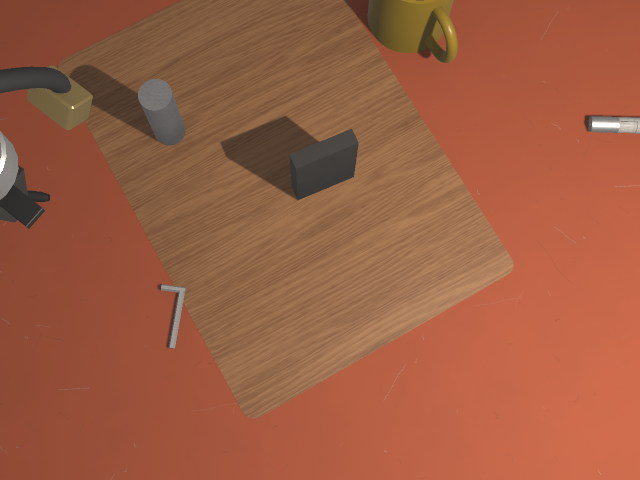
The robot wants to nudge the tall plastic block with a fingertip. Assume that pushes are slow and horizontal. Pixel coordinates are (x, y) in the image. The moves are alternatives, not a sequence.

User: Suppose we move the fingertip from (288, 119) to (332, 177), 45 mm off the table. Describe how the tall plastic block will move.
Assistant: It starts to tip over.

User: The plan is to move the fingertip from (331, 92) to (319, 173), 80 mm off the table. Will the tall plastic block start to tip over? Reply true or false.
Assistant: true
